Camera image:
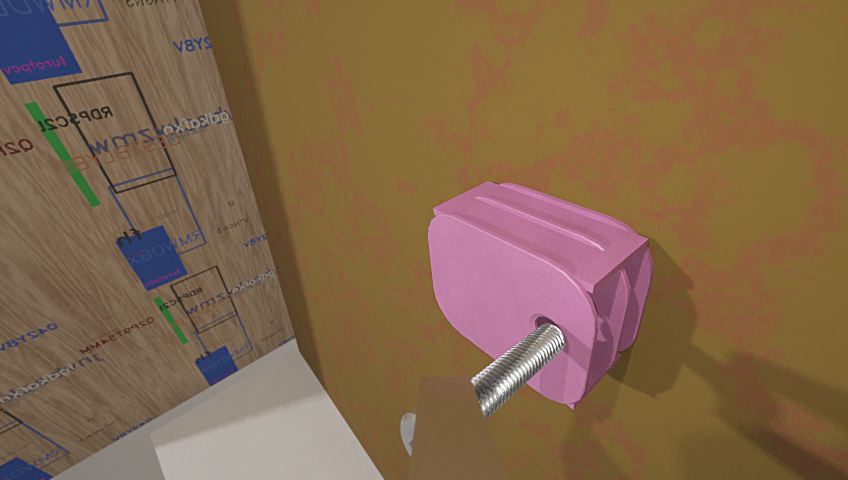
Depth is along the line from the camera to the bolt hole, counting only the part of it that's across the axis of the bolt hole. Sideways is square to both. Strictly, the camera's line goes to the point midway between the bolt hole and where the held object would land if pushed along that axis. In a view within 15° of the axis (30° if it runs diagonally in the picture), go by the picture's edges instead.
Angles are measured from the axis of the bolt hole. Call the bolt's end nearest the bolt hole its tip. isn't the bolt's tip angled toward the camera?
no
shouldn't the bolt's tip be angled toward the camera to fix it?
yes
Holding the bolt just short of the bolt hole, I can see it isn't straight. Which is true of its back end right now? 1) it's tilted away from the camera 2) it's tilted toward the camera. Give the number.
2
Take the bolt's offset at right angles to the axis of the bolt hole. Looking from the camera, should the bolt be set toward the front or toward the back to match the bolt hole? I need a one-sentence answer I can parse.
It should be set toward the back.
